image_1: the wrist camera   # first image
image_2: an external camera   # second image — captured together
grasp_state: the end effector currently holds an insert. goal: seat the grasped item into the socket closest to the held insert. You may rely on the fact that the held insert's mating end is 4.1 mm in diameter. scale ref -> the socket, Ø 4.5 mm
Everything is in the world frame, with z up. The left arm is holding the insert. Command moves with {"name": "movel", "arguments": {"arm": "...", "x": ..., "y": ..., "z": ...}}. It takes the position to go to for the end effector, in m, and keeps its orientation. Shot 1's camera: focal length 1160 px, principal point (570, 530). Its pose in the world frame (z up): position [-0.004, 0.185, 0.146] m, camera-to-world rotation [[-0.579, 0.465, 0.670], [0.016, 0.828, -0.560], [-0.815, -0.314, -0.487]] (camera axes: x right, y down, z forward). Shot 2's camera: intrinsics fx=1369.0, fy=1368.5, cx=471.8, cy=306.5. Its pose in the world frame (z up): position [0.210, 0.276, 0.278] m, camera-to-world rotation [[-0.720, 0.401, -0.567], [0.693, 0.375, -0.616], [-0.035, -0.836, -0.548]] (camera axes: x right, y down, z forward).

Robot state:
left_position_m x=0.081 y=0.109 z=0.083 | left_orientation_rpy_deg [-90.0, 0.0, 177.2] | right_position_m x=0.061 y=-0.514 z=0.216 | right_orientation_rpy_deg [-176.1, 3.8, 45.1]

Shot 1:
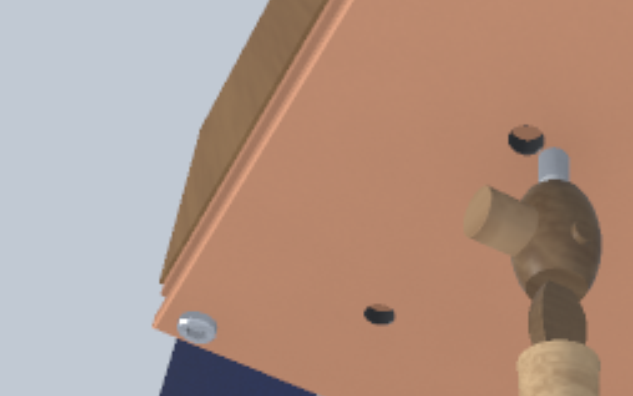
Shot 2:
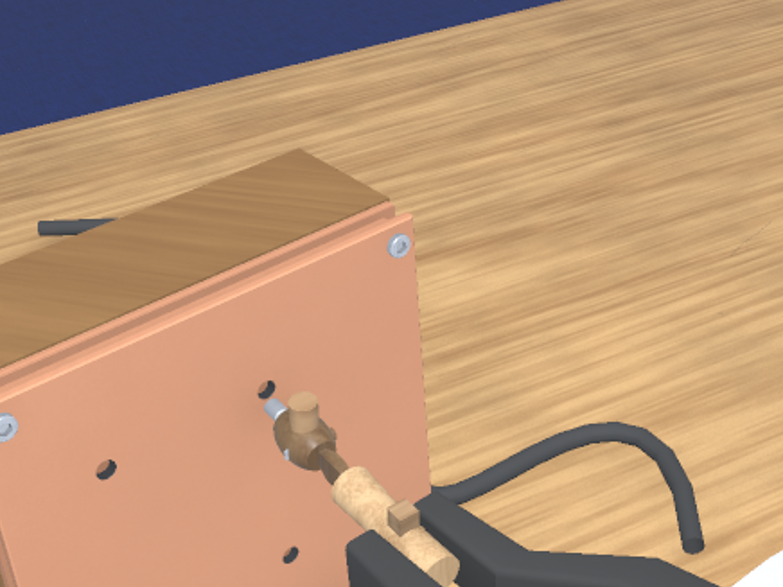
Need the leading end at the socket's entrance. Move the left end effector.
{"name": "movel", "arguments": {"arm": "left", "x": 0.081, "y": 0.108, "z": 0.087}}

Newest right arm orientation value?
[-176.1, 3.8, 45.1]
